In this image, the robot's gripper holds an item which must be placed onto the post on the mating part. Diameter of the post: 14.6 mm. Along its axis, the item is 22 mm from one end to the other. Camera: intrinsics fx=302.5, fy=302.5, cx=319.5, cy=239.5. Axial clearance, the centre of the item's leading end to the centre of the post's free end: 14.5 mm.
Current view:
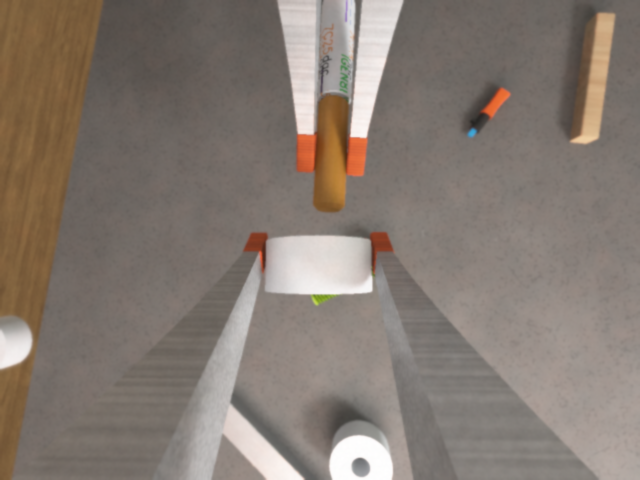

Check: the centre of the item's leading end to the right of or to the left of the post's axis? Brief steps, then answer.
Leading end at [318, 241], post at [328, 210]
Gap along the axis ≈ 14.5 mm
Pushed straight on, it lands at [320, 209]
Its miss has a component of 8.1 px left
Scale that way ≈ 2.2 px/mm
Offset = 8.1 / 2.2 = 3.7 mm
Answer: left

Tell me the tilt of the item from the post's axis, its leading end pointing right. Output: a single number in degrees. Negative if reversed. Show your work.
Leading end at [318, 241]
20 mm back along its center line: [318, 286]
If it were straight, that would be at [316, 286]
The difference has a component of 2.3 px right
At about 2.25 px/mm, that's 2.3 / 2.25 = 1.0 mm
Its tail end leans asin(1.0 / 20) = 3° that way, so its leading end points left
Answer: -3
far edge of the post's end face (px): [328, 212]
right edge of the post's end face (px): [340, 210]
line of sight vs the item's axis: 84°
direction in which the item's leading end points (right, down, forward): [0.00, -0.99, 0.11]
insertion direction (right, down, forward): [0.05, -0.99, 0.10]
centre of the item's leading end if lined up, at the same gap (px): [326, 241]
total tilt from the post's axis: 3°
